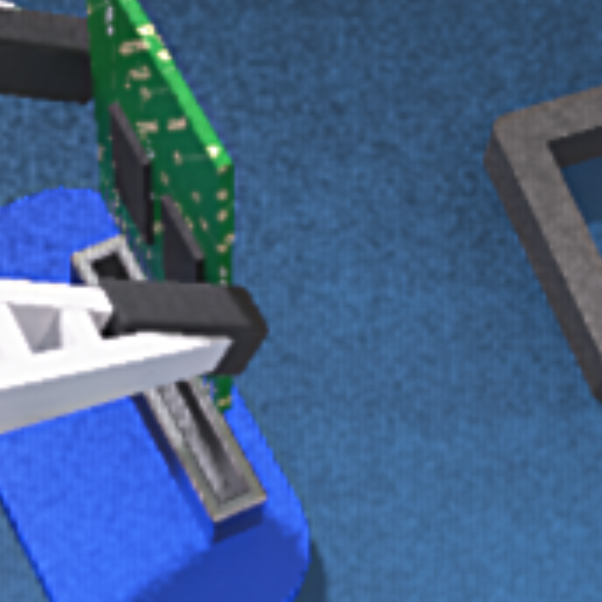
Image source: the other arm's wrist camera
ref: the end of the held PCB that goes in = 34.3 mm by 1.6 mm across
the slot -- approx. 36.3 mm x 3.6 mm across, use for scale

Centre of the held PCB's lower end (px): (164, 301)
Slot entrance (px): (167, 372)
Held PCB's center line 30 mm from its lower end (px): (157, 109)
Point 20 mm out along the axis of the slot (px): (175, 282)
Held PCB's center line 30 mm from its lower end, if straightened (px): (178, 141)
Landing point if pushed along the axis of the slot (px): (159, 364)
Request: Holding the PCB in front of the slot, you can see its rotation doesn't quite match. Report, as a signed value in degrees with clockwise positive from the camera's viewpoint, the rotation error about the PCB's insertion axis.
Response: +3 degrees
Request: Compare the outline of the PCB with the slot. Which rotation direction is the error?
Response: Clockwise
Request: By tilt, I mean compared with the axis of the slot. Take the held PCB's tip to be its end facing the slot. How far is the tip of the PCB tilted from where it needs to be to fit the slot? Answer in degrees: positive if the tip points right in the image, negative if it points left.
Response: +5°
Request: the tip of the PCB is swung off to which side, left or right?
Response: right
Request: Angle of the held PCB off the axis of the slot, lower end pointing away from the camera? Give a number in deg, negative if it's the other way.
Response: -7
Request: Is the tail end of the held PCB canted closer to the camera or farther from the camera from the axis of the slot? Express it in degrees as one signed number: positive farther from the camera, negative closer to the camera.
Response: 7
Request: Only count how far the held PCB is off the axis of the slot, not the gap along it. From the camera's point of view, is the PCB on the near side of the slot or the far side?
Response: The far side.
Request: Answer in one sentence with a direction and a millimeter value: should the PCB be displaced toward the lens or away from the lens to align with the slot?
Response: It should be displaced 1 mm toward the lens.
